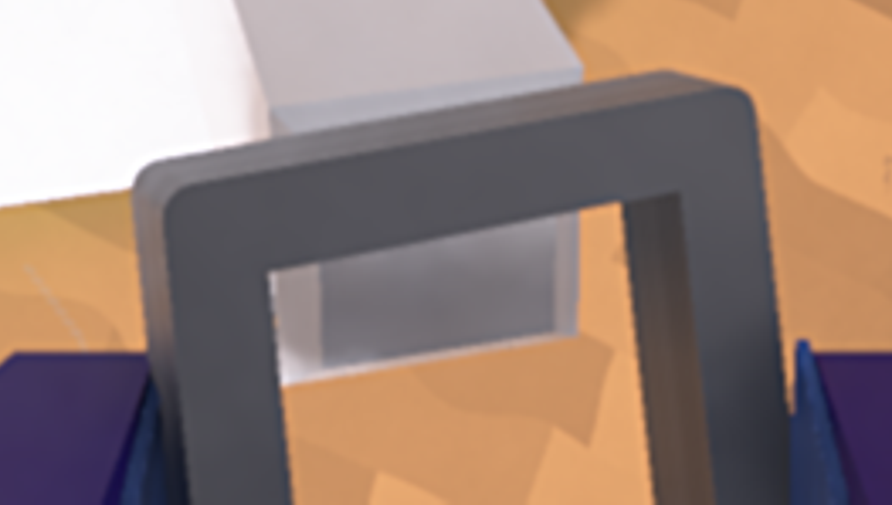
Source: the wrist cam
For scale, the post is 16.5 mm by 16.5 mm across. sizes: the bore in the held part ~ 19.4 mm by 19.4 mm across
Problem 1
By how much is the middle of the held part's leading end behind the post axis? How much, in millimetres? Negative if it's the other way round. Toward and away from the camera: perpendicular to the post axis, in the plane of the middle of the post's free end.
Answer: 2.0
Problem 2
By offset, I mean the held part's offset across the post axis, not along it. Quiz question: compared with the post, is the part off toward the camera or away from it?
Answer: Away from it
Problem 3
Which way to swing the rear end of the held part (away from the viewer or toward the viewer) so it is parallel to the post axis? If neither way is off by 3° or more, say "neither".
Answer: Away
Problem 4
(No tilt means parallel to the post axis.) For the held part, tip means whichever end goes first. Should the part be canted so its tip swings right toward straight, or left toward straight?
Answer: Right
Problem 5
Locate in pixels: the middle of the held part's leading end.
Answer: (451, 407)
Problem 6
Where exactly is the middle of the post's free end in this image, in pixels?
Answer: (439, 248)
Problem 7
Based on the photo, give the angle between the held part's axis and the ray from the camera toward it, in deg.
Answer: 25
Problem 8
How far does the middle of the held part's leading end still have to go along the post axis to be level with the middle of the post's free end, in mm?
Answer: 9.1 mm
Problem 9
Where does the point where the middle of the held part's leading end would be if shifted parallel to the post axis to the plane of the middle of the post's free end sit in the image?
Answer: (408, 297)
